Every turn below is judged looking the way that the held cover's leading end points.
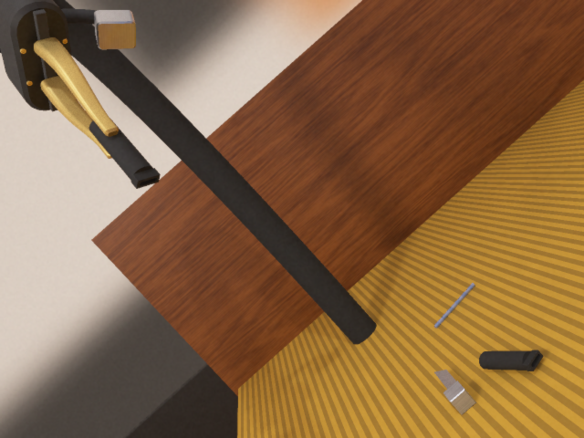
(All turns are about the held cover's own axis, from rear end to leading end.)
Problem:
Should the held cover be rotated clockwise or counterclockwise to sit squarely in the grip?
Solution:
clockwise

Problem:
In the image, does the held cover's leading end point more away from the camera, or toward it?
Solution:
toward

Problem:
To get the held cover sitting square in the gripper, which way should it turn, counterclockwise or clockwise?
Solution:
clockwise
